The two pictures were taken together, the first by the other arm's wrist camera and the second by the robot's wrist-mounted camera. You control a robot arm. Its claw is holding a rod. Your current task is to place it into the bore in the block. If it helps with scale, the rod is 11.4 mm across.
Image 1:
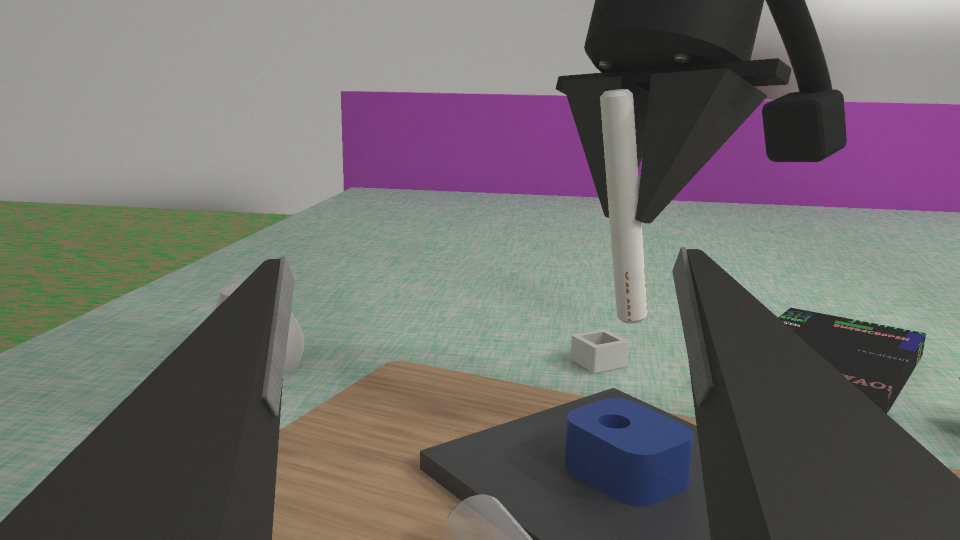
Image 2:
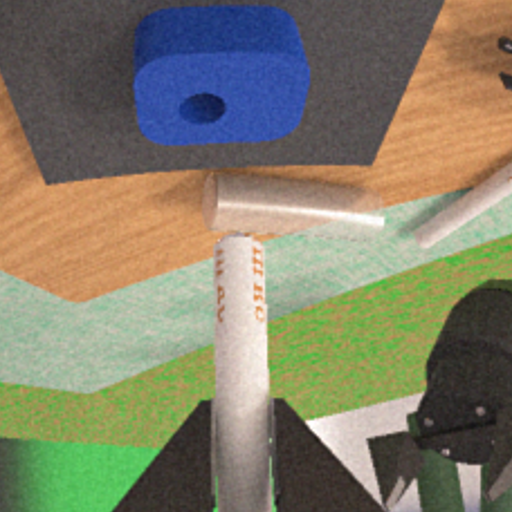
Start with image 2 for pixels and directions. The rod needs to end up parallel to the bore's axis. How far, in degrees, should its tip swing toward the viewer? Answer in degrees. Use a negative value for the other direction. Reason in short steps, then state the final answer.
If it were straight, the rod would be seen about 60° from end-on
It's seen about 66° from end-on
Its back end leans 66 - 60 = 6° away from the viewer, so its tip points toward the viewer
So: -6
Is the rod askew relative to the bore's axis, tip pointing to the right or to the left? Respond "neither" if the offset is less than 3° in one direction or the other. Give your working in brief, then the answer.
Tip at (238, 240)
50 mm back along its center line: (243, 460)
If it were straight, that would be at (263, 457)
The difference has a component of 20.1 px to the left
At about 4.83 px/mm, that's 20.1 / 4.83 = 4.2 mm
Its back end leans asin(4.2 / 50) = 5° that way, so its tip points to the right
So: right
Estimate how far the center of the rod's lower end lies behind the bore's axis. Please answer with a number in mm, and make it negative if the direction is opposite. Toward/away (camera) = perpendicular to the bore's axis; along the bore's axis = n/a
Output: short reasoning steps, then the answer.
Image 2: tip at (238, 240), bore at (202, 109)
Image 1: tip at (632, 319), bore at (614, 421)
Let g be the gap along the axis, d the offset away from image 2's camera, and s the offset to the right in image 2
s ≈ 5.1 mm
In image 2 it looks 30.9 mm out along the axis: 0.72 g + 0.69 d - 0.02 s = 30.9
In image 1 it looks 38.1 mm out along the axis: 0.9 g - 0.34 d - 0.26 s = 38.1
Solving: g = 43.6 mm, d = -0.6 mm
So: -0.6
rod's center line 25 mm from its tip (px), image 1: (627, 256)
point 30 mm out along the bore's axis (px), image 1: (618, 350)
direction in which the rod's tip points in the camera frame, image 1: [0.12, 0.96, 0.26]
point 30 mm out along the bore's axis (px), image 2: (211, 196)
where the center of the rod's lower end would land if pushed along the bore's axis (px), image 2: (221, 106)
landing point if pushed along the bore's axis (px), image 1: (625, 425)
